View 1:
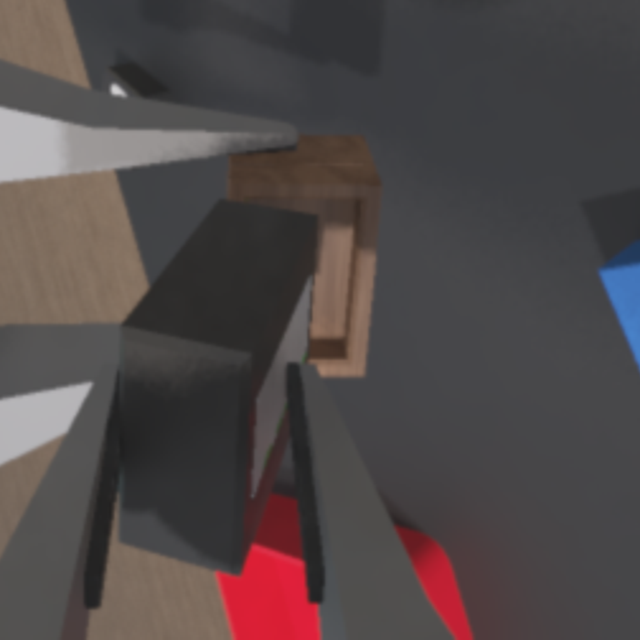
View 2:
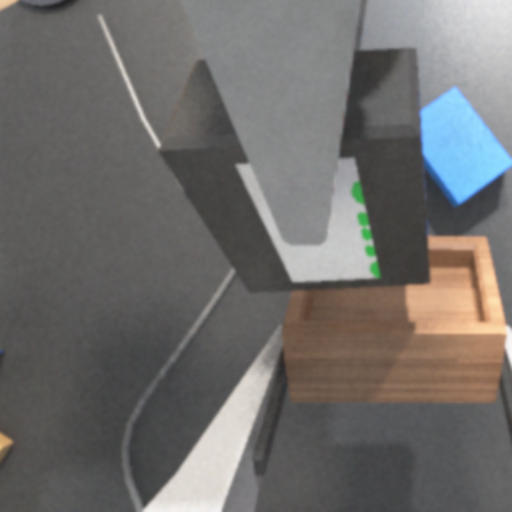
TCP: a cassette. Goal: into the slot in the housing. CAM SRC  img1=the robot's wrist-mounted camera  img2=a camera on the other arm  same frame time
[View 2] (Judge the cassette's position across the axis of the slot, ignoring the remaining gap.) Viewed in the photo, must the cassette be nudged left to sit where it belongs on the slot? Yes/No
No

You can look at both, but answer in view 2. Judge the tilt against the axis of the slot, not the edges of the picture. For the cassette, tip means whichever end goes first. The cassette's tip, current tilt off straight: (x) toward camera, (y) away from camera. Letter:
y

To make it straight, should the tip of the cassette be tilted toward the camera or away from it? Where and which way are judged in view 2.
The tip should be tilted 18° toward the camera.

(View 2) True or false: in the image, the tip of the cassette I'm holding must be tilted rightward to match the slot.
False

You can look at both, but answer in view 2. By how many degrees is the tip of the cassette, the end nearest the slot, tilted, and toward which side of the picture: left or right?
6° to the right

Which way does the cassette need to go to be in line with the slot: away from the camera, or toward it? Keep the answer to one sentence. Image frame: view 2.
It needs to go away from the camera.

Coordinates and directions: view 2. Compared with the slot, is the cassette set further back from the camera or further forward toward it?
Further forward
